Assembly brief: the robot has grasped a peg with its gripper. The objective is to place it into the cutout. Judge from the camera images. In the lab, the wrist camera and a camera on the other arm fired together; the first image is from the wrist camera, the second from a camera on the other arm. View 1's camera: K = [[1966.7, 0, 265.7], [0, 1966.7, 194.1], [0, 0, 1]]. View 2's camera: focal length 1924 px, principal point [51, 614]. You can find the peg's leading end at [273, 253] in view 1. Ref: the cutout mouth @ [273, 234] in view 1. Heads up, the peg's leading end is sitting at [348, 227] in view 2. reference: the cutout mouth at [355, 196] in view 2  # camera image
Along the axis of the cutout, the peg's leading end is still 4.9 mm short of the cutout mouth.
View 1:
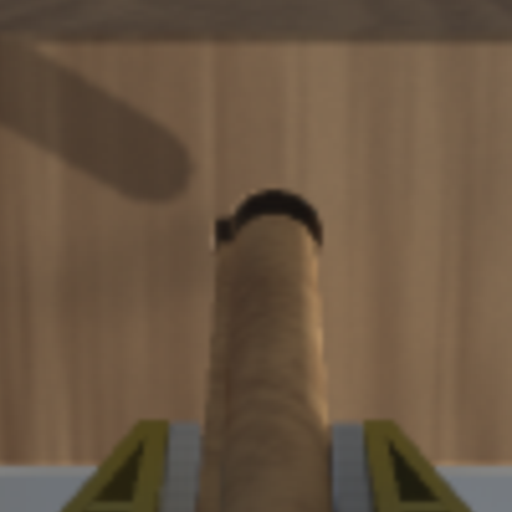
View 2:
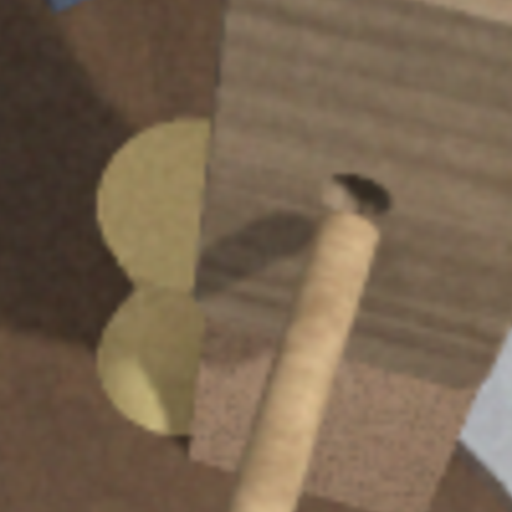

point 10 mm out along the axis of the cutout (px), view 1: [273, 266]
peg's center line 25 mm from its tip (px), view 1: [274, 342]
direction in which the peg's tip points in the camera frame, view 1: [0.00, -0.29, 0.96]
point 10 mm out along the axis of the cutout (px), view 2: [335, 258]
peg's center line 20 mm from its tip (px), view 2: [307, 354]
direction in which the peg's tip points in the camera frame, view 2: [0.31, -0.90, 0.30]
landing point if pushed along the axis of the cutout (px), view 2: [357, 196]
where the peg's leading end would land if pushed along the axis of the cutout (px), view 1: [273, 237]
